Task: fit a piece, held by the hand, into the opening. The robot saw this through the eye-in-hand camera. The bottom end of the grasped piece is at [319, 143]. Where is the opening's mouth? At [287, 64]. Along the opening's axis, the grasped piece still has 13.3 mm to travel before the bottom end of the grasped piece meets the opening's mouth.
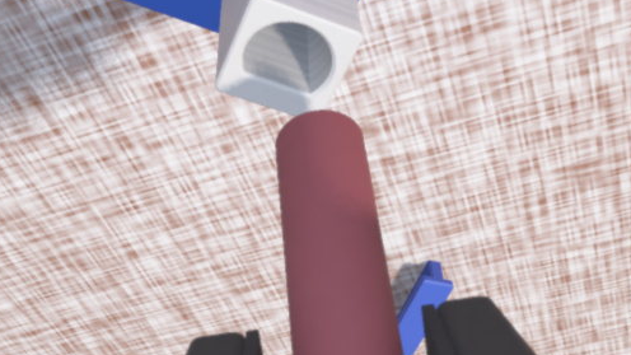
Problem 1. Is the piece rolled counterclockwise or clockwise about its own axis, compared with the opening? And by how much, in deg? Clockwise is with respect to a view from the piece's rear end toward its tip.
30 deg counterclockwise
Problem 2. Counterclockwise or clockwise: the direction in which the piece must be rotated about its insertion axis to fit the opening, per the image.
clockwise
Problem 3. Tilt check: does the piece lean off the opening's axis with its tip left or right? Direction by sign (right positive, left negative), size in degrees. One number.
-3
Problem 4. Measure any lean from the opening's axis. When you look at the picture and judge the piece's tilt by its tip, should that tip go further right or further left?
The tip should go further right.
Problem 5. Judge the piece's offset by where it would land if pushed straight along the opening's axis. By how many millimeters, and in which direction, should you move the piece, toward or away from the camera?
5.3 mm toward the camera
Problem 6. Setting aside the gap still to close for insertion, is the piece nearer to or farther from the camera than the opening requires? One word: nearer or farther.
farther
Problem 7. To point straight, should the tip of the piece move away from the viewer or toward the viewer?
away
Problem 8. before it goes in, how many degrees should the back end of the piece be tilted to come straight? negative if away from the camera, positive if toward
+2°
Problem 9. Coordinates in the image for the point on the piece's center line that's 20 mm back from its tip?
[332, 239]
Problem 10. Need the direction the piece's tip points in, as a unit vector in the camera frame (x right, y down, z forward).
[-0.08, -0.74, 0.67]
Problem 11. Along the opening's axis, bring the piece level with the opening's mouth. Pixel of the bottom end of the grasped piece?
[316, 91]
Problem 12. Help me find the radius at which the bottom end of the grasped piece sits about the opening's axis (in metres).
0.0069
